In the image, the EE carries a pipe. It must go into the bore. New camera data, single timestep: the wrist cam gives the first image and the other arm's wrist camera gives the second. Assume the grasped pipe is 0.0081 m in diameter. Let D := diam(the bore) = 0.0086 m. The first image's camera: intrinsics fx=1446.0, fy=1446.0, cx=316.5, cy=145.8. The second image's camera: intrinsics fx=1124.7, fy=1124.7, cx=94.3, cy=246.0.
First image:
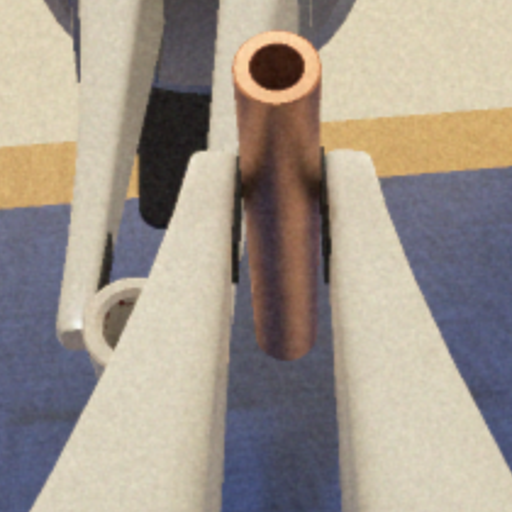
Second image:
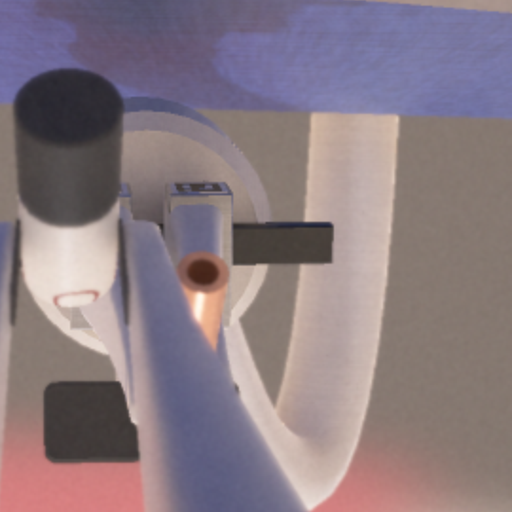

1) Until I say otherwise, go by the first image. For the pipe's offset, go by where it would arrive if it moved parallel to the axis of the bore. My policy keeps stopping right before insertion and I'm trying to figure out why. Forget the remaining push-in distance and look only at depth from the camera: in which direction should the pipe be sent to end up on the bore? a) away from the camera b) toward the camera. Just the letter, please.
a
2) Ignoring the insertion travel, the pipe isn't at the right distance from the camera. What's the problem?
It's too close to the camera.
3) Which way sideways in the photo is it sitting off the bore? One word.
right
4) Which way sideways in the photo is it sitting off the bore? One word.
right
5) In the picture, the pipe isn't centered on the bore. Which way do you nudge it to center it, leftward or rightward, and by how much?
Leftward, 19.6 mm
